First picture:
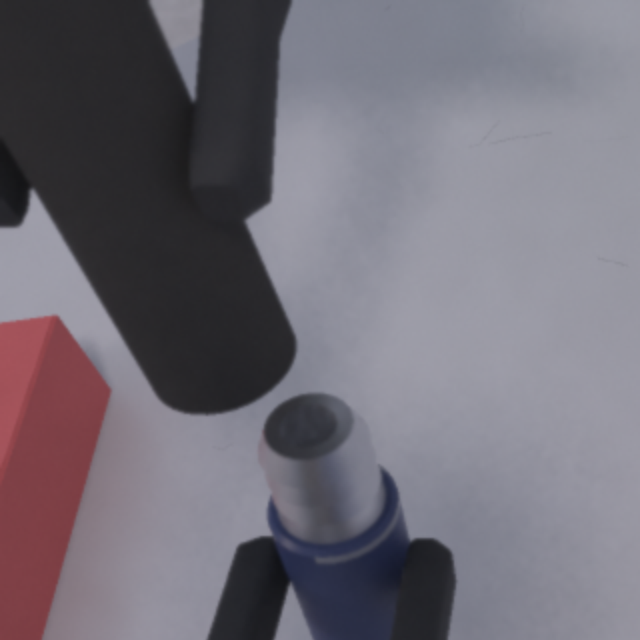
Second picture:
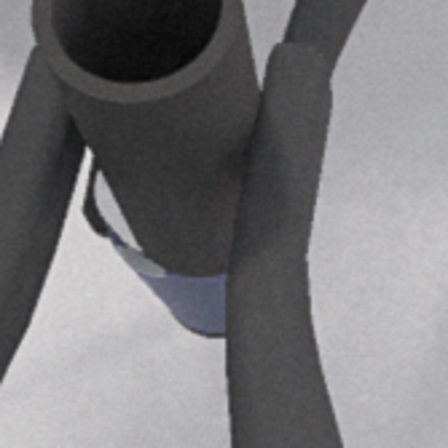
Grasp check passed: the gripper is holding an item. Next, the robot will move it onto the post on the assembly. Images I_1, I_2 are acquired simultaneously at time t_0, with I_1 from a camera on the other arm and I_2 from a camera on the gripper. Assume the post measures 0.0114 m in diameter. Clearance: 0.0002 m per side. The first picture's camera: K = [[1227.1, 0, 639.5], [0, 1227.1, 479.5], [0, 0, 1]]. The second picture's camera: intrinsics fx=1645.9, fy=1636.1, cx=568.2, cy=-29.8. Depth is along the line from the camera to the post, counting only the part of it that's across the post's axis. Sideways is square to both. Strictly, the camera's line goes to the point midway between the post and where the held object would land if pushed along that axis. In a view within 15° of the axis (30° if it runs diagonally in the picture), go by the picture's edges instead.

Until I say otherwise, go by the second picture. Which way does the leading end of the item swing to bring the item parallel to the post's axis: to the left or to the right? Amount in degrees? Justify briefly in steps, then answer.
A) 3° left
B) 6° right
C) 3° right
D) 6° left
Leading end at [204, 205]
30 mm back along its center line: [168, 99]
If it were straight, that would be at [132, 98]
The difference has a component of 35.7 px to the right
At about 12.4 px/mm, that's 35.7 / 12.4 = 2.9 mm
Its back end leans asin(2.9 / 30) = 6° that way, so its leading end points to the left
Final answer: B
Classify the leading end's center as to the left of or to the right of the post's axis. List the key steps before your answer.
Leading end at [204, 205], post at [144, 175]
Gap along the axis ≈ 4.9 mm
Pushed straight on, it lands at [214, 220]
Its miss has a component of 74.4 px to the right
Scale that way ≈ 9.96 px/mm
Offset = 74.4 / 9.96 = 7.5 mm
Final answer: right
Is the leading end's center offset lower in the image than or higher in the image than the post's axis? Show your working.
Leading end at [204, 205], post at [144, 175]
Gap along the axis ≈ 4.9 mm
Pushed straight on, it lands at [214, 220]
Its miss has a component of 44.4 px toward the bottom of the picture
Scale that way ≈ 9.6 px/mm
Offset = 44.4 / 9.6 = 4.6 mm
Final answer: lower
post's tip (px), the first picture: [308, 425]
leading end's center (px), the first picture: [225, 361]
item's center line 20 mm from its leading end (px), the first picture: [142, 200]
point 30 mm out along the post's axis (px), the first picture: [232, 180]
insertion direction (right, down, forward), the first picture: [-0.01, 0.62, 0.78]
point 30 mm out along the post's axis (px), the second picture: [64, 67]
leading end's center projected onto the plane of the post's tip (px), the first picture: [237, 395]
